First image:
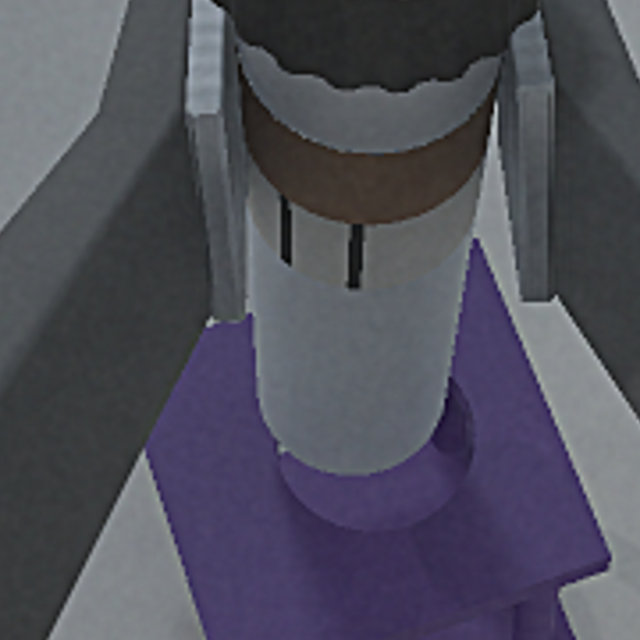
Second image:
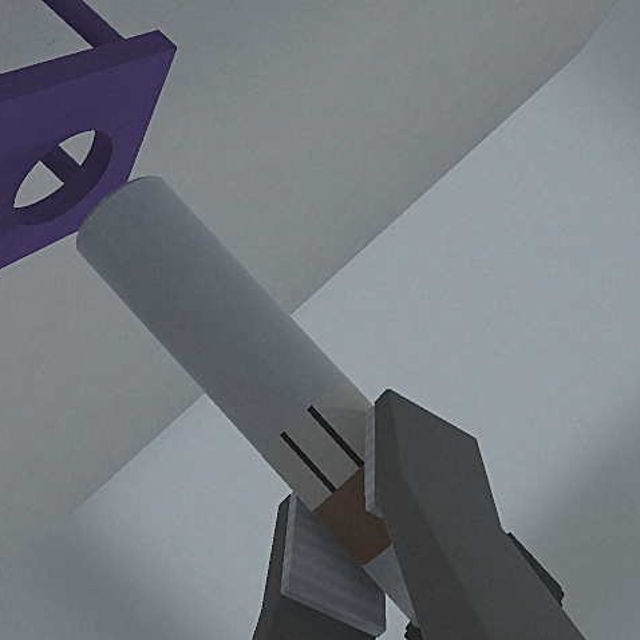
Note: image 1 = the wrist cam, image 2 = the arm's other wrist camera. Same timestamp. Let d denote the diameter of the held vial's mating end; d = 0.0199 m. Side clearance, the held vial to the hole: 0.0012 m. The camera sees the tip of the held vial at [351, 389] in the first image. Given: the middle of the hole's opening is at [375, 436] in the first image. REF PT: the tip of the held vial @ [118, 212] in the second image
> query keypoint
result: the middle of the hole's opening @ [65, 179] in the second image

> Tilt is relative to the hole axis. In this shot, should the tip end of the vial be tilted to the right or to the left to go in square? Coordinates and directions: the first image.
It should be tilted to the right.

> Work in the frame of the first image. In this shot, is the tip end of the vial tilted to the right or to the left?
It's tilted to the left.

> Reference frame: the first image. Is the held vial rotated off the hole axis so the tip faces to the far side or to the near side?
Far side

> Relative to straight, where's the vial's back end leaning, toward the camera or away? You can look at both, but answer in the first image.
It's leaning toward the camera.

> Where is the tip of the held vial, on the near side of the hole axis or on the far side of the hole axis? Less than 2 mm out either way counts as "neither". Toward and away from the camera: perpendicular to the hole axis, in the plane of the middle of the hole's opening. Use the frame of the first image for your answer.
neither
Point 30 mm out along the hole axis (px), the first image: [366, 323]
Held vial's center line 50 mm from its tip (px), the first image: [363, 179]
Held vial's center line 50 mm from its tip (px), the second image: [306, 418]
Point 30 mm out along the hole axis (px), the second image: [183, 291]
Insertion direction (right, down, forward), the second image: [-0.73, -0.68, 0.09]
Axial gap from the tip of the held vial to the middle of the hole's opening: 11.6 mm
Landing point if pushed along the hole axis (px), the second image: [73, 169]
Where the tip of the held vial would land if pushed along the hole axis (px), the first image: [356, 430]

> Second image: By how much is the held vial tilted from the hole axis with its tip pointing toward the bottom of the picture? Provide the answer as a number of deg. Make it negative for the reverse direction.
-4
